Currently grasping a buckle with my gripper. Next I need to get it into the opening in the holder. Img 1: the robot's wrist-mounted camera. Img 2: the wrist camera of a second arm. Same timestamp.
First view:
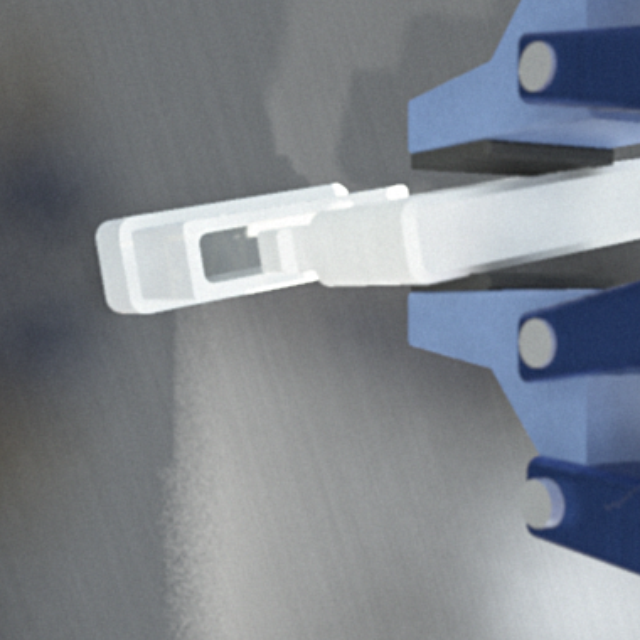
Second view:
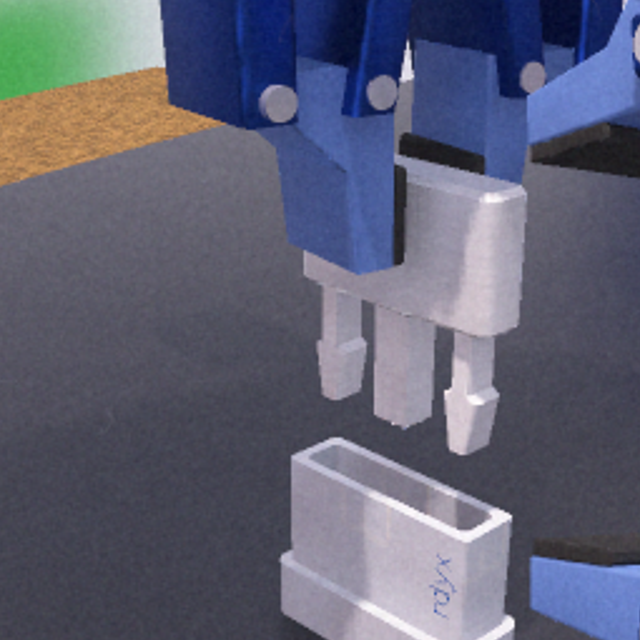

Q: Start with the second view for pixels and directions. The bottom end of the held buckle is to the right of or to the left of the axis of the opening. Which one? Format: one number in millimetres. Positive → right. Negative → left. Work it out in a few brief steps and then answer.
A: Leading end at (402,418), opening at (396,485)
Gap along the axis ≈ 12.1 mm
Pushed straight in, it lands at (400,487)
Its miss has a component of 3.4 px right
Scale that way ≈ 6.3 px/mm
Offset = 3.4 / 6.3 = 0.5 mm
Answer: +0.5
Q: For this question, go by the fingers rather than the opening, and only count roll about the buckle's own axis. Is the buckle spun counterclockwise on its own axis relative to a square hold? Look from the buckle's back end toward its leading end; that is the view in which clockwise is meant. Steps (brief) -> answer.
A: Across its leading end, its midline runs from (334,389) to (477,449)
Square in the fingers, that would run from (347,385) to (464,455)
So it's rolled about 10° counterclockwise
Answer: Yes
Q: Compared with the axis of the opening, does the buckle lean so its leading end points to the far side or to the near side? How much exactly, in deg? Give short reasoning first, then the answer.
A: If it were straight, the buckle would be seen about 65° from end-on
It's seen about 65° from end-on
Its back end leans 65 - 65 = 0°
Answer: 0°
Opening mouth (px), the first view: (305,240)
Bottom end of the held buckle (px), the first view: (353,235)
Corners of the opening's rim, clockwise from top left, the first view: (196,234), (397,199), (404,246), (205,285)
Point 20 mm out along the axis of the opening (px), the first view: (380,233)
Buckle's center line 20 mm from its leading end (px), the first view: (439,227)
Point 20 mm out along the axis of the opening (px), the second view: (400,370)
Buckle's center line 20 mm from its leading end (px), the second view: (406,296)
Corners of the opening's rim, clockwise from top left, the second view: (305,457), (336,443), (496,516), (465,533)
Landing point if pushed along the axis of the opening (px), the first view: (309,239)
